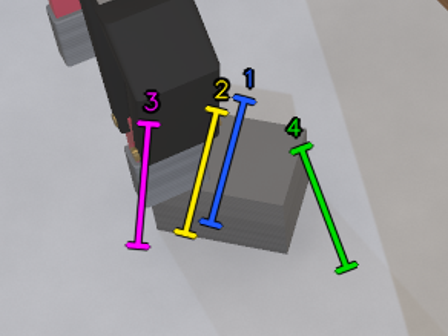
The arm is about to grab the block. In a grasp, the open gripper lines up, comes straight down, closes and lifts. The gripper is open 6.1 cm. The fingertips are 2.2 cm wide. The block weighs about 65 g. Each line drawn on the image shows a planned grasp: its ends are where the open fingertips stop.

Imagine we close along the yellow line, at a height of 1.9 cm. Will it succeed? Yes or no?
Yes
